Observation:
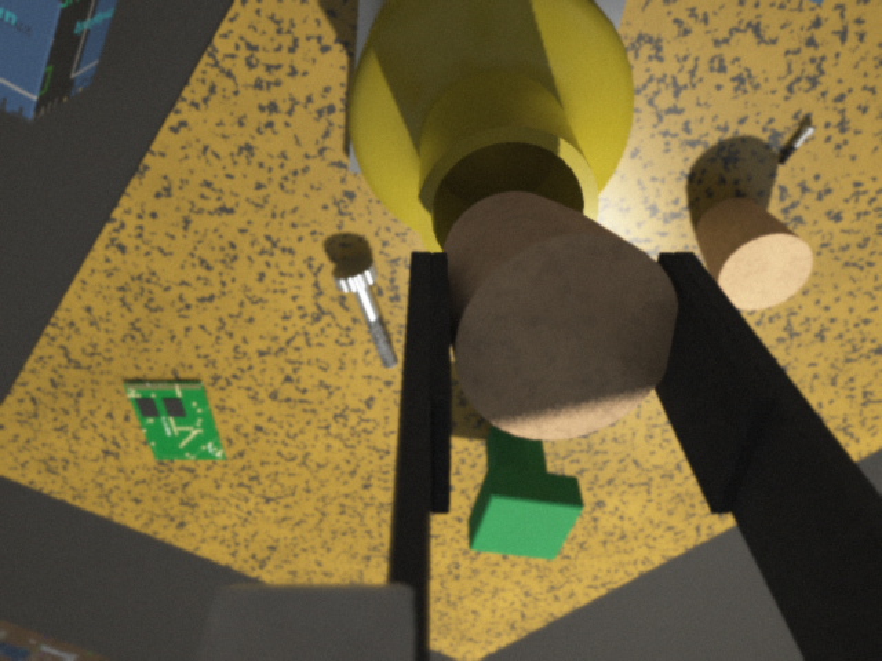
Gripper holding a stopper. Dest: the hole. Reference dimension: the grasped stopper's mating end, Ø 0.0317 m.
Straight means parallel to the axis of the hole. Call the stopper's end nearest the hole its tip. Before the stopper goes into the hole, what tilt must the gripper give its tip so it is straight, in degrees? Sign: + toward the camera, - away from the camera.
+9°

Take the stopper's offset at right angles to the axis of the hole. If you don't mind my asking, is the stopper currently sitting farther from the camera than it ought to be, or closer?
farther

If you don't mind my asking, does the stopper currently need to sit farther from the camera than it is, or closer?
closer

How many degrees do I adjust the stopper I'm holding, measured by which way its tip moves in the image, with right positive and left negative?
10°

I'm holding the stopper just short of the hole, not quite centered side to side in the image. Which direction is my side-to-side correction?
Rightward.

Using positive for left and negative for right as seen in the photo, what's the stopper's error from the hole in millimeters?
+1.1 mm
